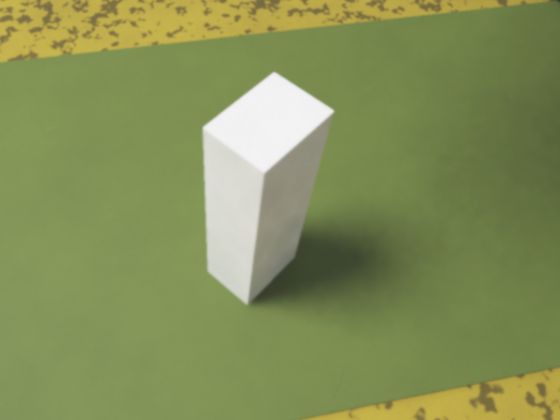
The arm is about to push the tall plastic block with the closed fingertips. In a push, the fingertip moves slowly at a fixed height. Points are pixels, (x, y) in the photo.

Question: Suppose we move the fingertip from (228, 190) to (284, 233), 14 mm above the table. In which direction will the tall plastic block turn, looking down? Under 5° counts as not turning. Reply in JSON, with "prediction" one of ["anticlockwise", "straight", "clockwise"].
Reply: {"prediction": "clockwise"}
